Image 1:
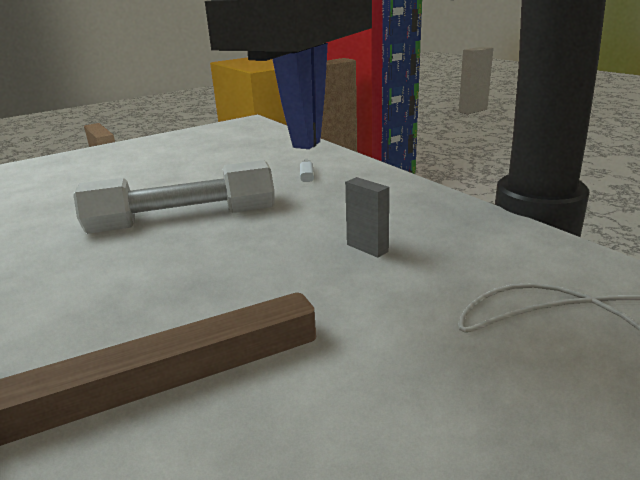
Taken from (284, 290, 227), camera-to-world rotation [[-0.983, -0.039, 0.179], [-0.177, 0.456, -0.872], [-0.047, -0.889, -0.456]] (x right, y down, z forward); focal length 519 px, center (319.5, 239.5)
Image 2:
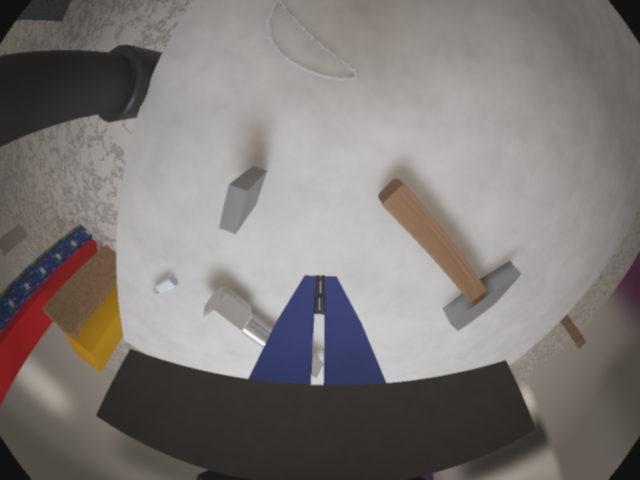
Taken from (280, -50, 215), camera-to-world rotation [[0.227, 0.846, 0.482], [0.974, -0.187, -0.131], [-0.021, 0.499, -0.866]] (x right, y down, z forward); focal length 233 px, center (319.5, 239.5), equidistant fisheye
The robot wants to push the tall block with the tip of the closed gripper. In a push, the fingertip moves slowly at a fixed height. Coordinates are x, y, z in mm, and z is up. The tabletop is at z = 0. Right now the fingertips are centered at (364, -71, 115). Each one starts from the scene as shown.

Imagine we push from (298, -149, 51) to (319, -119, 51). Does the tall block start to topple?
Yes

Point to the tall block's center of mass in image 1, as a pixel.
(367, 217)

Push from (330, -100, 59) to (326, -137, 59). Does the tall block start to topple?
Yes

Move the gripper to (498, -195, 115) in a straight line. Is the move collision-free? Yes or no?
Yes

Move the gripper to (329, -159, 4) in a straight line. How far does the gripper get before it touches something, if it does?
About 81 mm

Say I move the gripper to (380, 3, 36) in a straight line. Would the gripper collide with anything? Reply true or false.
false
